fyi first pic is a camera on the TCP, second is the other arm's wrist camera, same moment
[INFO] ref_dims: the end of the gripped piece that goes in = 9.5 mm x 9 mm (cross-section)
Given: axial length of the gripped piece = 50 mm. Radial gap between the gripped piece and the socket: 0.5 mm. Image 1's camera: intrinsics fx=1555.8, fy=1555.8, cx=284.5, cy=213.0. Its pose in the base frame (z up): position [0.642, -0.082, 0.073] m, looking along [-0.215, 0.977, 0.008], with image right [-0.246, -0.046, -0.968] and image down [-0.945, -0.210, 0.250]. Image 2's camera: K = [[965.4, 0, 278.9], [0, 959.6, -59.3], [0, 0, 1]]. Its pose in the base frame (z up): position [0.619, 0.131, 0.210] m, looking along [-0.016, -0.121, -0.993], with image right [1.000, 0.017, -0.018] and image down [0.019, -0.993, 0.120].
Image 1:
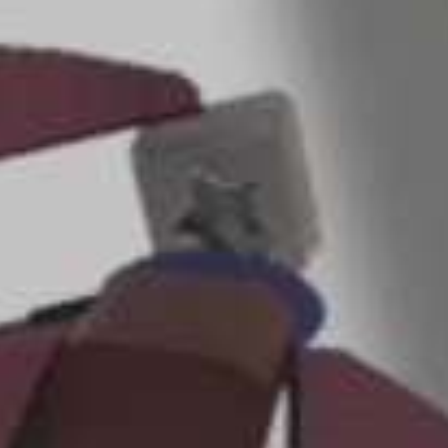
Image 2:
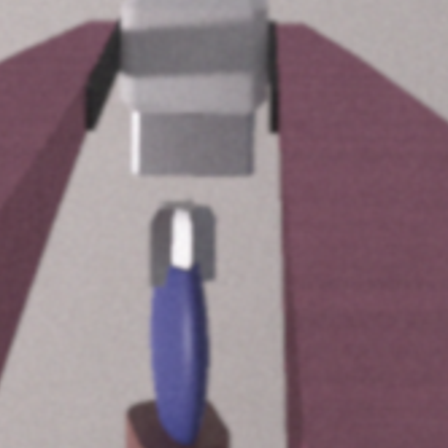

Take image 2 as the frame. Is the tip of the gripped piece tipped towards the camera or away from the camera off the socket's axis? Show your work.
Tip at [181, 205]
30 mm back along its center line: [177, 420]
If it were straight, that would be at [179, 409]
The difference has a component of 11.6 px towards the camera
At about 3.97 px/mm, that's 11.6 / 3.97 = 2.9 mm
Its back end leans asin(2.9 / 30) = 6° that way, so its tip points away from the camera
Answer: away
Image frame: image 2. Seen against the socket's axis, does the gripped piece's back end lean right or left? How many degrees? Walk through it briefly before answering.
Tip at [181, 205]
30 mm back along its center line: [177, 420]
If it were straight, that would be at [179, 409]
The difference has a component of 1.4 px left
At about 7.12 px/mm, that's 1.4 / 7.12 = 0.2 mm
Its back end leans asin(0.2 / 30) = 0° that way
Answer: 0°
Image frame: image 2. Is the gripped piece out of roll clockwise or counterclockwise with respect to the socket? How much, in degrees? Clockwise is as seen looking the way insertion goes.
clockwise, 19°
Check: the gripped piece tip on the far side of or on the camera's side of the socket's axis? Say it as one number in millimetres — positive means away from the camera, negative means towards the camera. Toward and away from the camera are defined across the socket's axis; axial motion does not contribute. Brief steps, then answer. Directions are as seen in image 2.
Image 2: tip at [181, 205], socket at [196, 158]
Image 1: tip at [238, 249], socket at [222, 217]
Let g be the gap along the axis, d the offset away from image 2's camera, and s the offset to the right in image 2
s ≈ -2.1 mm
In image 2 it looks 6.5 mm out along the axis: 0.96 g - 0.29 d = 6.5
In image 1 it looks 2.3 mm across the axis (right is positive): 0.95 d - 0.32 s = 2.3
Solving: g = 7.3 mm, d = 1.7 mm
Answer: 1.7
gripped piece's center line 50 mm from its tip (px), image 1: [154, 426]
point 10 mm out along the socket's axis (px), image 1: [218, 239]
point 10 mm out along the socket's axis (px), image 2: [196, 228]
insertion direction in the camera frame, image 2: [0.02, -1.00, -0.07]
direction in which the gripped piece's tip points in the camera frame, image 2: [0.02, -1.00, 0.03]
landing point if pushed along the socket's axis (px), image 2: [181, 154]
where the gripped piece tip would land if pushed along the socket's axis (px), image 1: [240, 233]
